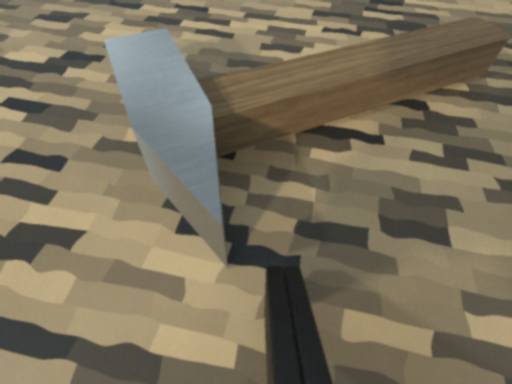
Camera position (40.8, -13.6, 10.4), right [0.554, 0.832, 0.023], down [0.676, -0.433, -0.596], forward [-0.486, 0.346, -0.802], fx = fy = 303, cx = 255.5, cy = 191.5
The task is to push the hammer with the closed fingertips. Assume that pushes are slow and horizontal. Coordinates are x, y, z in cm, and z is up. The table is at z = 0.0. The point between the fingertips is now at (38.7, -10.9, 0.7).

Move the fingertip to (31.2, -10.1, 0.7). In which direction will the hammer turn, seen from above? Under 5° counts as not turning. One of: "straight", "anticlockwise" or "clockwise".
clockwise

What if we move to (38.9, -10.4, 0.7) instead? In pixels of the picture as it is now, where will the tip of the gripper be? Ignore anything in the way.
(299, 287)
